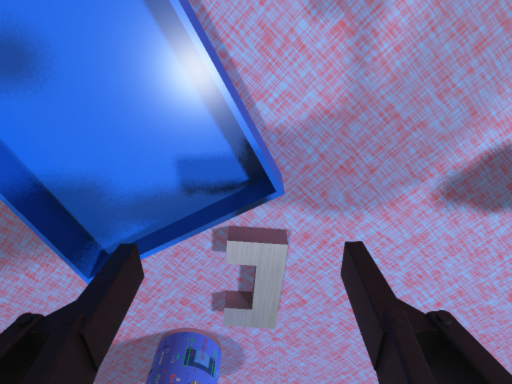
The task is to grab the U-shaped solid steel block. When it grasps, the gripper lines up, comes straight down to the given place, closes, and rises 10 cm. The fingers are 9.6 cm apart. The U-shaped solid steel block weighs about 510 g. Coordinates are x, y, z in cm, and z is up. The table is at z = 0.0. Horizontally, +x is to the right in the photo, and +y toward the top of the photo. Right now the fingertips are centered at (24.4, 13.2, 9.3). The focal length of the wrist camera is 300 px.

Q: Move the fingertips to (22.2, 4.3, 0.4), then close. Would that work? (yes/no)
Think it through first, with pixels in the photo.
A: Open fingertips: (169, 274) and (278, 273)
Their height above the table: 0.4 cm
Way in: a finger hits the U-shaped solid steel block at (280, 277).
Answer: no
